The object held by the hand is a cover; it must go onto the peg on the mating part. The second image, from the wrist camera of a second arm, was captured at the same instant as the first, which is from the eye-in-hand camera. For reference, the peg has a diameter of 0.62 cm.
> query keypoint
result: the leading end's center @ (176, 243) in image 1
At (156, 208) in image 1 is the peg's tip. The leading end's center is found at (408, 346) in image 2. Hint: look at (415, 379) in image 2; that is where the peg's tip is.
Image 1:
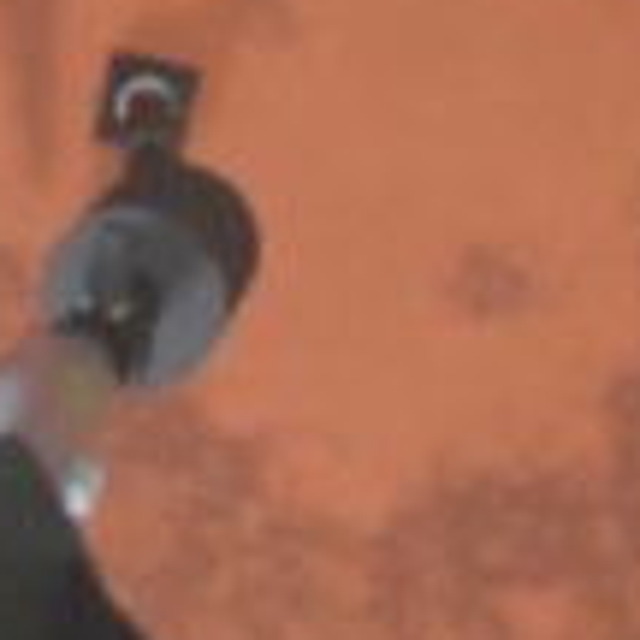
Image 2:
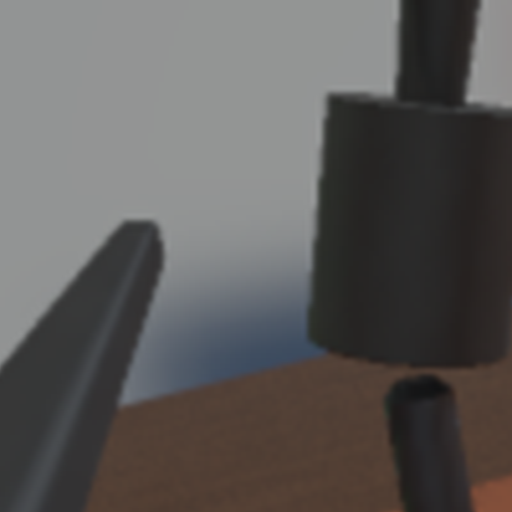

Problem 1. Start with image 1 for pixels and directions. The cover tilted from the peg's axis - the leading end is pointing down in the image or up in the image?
up

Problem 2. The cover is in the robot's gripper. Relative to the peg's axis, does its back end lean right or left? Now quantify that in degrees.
left, 13.0°

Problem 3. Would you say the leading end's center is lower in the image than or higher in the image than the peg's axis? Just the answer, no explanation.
lower

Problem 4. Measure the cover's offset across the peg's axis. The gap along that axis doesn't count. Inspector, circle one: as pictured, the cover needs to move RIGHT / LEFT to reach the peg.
Left
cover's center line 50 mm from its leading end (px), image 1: (49, 403)
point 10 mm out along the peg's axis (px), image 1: (158, 223)
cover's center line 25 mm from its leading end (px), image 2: (434, 60)
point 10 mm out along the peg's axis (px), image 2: (396, 265)
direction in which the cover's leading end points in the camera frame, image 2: [-0.10, 0.99, 0.10]
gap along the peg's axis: 2.3 mm
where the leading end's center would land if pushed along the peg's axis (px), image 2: (412, 371)
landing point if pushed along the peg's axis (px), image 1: (176, 240)
